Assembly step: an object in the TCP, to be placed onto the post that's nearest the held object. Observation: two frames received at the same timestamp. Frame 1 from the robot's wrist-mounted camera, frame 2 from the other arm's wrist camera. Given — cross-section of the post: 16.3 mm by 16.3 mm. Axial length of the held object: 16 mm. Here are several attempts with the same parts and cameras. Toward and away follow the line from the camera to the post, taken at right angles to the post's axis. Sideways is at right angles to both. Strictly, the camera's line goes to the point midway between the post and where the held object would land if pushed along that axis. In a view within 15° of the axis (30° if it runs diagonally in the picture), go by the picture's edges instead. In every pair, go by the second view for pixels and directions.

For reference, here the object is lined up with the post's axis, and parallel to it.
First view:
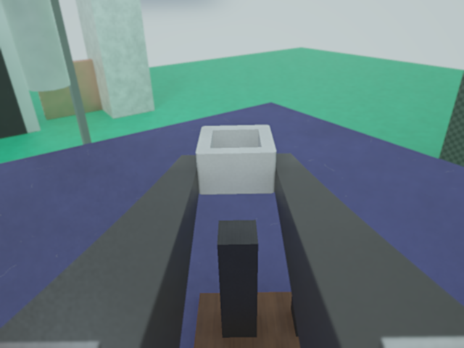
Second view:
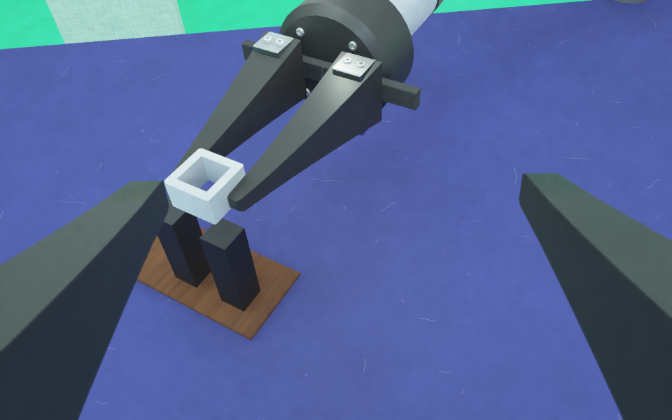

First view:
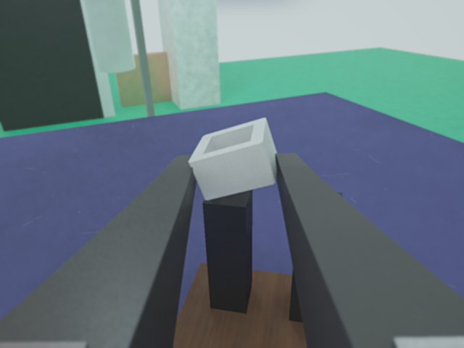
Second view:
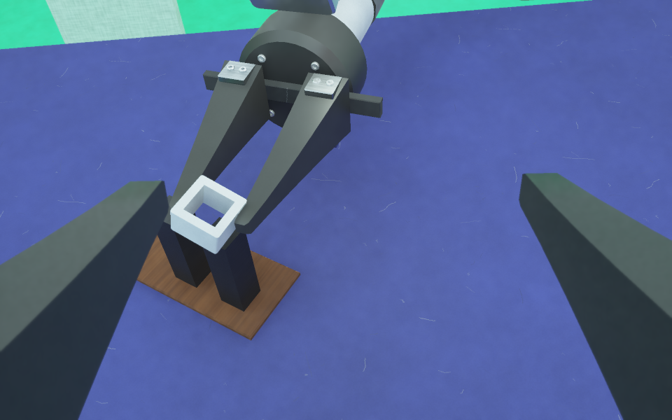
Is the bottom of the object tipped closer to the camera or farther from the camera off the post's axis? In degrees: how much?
farther, 14.0 degrees

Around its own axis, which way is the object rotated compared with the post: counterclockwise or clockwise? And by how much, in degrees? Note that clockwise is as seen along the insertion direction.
counterclockwise, 4.6 degrees

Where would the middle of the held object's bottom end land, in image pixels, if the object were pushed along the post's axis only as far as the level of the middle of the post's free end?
[211, 232]

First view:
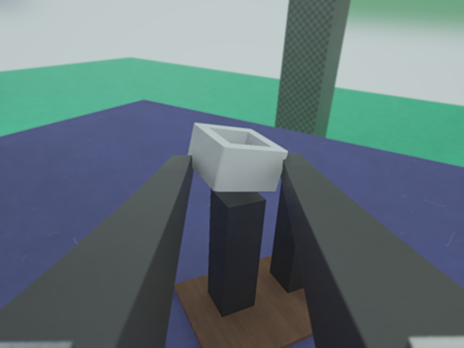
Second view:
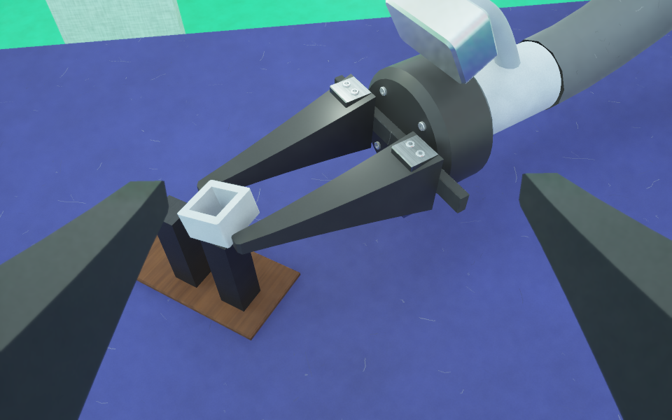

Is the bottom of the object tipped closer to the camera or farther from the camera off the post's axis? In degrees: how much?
closer, 9.0 degrees

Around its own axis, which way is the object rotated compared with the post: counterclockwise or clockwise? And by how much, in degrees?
counterclockwise, 1.0 degrees

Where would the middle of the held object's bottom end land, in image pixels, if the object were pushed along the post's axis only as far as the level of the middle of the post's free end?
[228, 235]

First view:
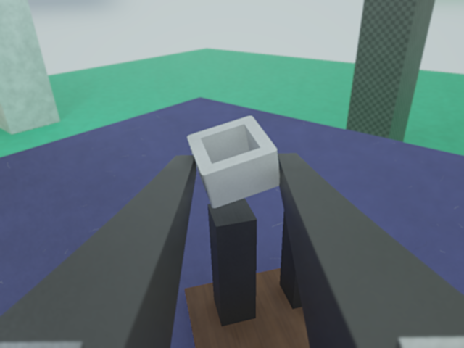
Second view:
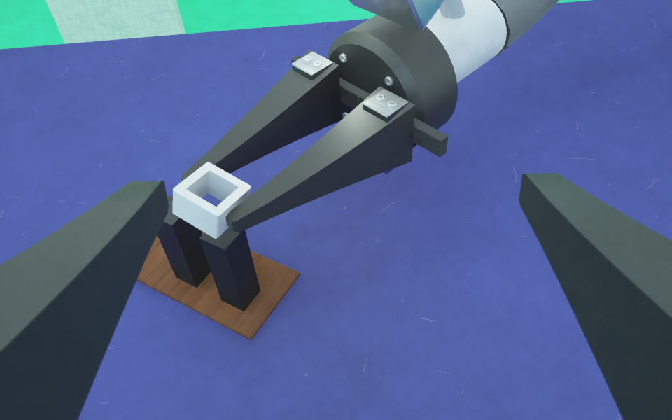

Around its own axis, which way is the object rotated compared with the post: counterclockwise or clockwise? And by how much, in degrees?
counterclockwise, 0.9 degrees

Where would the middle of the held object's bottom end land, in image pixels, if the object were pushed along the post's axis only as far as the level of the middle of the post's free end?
[217, 231]

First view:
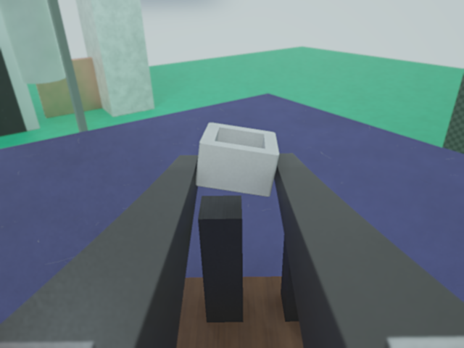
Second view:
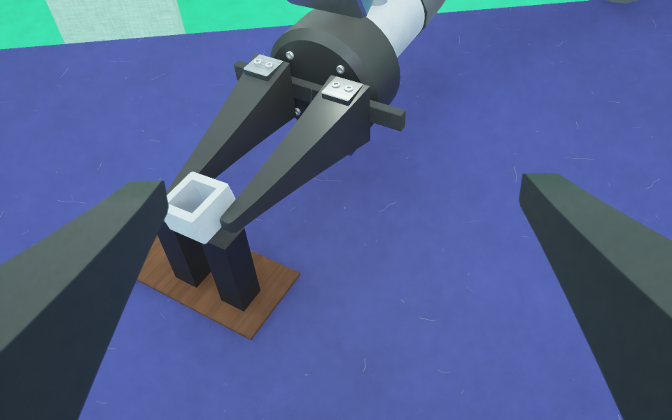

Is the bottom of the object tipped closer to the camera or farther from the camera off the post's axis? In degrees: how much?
closer, 4.9 degrees

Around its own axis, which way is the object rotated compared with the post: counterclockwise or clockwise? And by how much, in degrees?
clockwise, 3.5 degrees

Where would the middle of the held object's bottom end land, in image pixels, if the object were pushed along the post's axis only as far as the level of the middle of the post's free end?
[209, 233]
